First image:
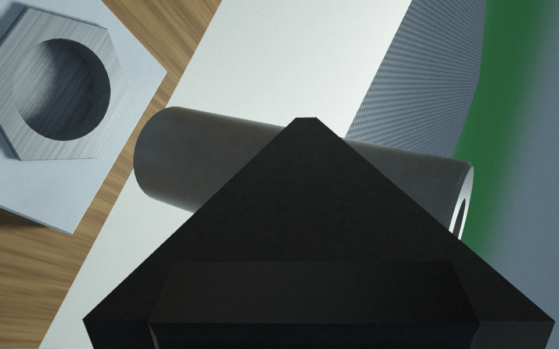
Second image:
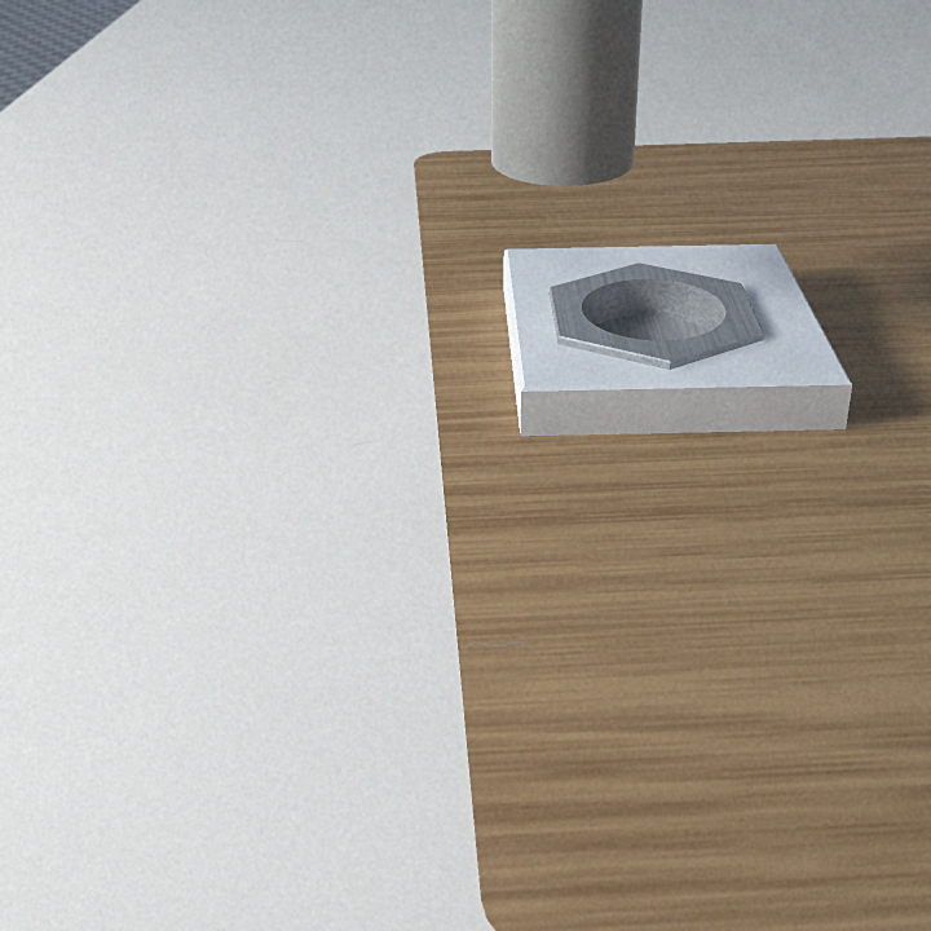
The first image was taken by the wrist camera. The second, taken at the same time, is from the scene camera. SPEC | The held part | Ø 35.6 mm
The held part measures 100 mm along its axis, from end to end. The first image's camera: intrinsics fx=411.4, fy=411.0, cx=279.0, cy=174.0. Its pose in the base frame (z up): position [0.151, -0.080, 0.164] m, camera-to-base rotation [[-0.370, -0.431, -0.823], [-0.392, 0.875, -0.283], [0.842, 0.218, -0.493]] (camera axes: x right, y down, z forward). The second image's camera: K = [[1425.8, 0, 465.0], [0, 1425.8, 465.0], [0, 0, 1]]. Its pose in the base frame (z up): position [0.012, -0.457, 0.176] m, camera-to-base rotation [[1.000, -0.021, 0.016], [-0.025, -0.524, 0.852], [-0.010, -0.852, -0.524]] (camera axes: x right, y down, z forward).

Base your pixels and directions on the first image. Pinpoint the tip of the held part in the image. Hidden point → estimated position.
(172, 154)
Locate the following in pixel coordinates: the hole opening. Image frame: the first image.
(66, 91)
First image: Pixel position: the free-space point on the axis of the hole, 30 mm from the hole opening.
(119, 101)
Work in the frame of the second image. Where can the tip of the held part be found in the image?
(562, 160)
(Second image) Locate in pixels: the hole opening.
(653, 308)
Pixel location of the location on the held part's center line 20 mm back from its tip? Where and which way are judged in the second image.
(564, 81)
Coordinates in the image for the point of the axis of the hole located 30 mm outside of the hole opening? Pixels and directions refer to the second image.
(660, 199)
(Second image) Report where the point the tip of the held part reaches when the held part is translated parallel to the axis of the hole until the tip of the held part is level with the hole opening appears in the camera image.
(558, 301)
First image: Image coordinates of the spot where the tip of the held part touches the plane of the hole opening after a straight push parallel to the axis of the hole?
(106, 136)
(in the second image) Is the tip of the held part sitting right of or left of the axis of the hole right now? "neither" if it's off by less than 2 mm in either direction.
left
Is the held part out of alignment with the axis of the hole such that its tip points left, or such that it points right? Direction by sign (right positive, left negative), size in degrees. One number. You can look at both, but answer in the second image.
0
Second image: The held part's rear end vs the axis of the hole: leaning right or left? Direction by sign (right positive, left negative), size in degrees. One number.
0
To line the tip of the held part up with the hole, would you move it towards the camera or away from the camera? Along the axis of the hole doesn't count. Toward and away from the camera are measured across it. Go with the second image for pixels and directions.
towards
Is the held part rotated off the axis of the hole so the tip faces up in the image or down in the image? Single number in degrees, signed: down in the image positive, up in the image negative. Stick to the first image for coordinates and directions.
0
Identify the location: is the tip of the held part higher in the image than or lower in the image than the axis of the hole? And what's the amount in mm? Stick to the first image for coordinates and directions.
13.6 mm lower
